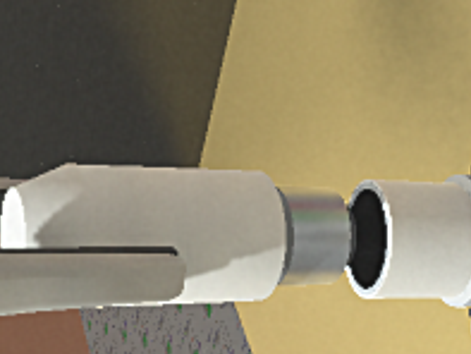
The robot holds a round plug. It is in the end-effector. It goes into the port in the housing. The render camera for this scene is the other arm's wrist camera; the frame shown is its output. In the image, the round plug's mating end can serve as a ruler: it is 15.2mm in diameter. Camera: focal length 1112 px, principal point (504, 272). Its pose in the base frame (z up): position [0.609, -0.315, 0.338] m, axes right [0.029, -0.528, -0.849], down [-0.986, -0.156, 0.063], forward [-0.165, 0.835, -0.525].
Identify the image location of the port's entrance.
(366, 238)
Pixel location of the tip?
(339, 235)
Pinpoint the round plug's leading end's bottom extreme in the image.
(339, 269)
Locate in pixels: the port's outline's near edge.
(387, 239)
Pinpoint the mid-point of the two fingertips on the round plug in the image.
(148, 239)
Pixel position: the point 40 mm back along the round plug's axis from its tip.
(78, 236)
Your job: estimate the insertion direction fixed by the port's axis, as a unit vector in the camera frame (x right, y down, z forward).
[0.86, 0.00, 0.51]
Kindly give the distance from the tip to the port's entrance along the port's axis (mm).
3.7 mm
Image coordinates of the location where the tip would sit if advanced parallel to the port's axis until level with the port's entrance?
(361, 236)
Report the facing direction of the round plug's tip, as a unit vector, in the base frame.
[-0.06, 0.09, -0.99]
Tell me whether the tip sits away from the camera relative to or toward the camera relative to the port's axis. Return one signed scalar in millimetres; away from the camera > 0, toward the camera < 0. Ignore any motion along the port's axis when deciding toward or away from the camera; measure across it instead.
2.0
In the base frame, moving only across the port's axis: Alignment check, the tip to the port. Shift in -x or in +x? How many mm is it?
-x, 0.2 mm
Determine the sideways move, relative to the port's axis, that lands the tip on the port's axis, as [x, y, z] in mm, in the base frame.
[-0.2, -2.0, 0.1]
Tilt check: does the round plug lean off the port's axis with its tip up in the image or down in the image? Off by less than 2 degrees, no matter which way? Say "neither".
neither
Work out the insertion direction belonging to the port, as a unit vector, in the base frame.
[-0.06, -0.02, -1.00]
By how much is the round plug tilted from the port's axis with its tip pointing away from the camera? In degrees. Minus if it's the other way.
6
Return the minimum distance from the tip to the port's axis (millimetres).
2.0 mm
